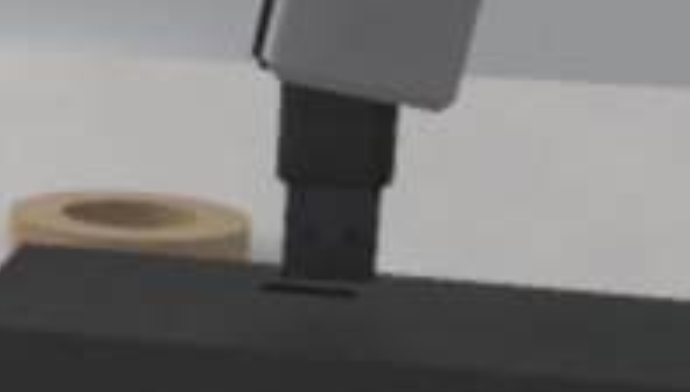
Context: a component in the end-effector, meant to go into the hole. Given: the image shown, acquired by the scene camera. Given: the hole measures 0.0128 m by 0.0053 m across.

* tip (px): [328, 277]
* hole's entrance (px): [309, 290]
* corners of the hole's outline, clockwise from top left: [263, 282], [359, 290], [355, 299], [258, 290]
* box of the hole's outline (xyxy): [258, 282, 359, 299]
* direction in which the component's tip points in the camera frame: [-0.03, 0.94, 0.33]
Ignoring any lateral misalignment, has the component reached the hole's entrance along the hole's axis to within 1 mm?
no
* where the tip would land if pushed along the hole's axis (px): [325, 311]
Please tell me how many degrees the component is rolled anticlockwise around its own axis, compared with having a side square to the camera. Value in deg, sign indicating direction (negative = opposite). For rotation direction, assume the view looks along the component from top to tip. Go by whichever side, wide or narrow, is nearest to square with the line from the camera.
0
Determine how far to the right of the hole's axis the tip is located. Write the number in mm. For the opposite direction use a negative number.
2.3
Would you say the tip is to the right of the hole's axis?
yes
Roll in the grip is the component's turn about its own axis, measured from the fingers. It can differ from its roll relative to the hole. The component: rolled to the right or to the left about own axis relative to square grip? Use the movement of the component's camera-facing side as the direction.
left
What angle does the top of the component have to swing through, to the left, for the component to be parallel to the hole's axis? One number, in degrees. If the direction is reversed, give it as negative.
-1
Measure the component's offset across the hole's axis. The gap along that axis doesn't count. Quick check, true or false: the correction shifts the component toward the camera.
False
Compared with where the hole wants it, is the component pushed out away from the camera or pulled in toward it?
Pulled in
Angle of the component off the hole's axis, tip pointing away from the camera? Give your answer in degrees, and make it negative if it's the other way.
-1
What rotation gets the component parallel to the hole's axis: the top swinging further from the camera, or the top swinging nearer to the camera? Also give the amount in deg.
nearer, 1 degree
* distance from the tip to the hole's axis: 11.8 mm
